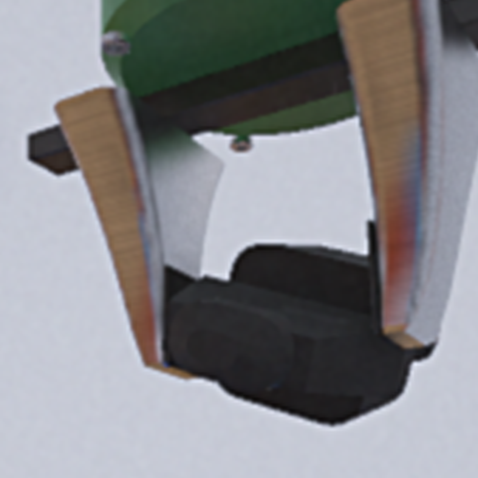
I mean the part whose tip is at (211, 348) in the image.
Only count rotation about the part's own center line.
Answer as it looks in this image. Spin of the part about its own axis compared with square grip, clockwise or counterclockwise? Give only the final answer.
clockwise
